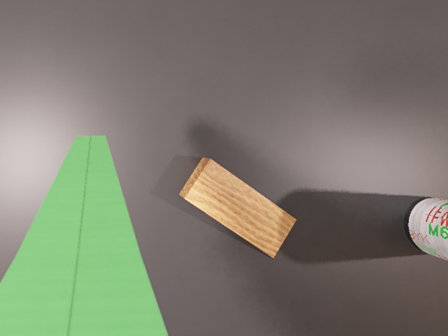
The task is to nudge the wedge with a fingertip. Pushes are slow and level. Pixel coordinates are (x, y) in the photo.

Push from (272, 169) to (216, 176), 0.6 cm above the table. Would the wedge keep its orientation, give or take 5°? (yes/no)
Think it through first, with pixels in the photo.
In the photo, it goes mostly left.
The center of mass is at (228, 200).
The push's line passes above the center of mass.
Pushing left, above the center of mass, turns it counterclockwise.
Answer: no
